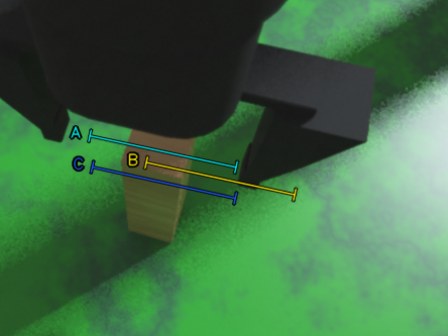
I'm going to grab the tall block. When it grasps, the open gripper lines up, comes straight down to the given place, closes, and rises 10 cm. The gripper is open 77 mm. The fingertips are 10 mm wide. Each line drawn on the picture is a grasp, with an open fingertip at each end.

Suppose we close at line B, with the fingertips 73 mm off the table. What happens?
A finger hits the tall block on the way in.
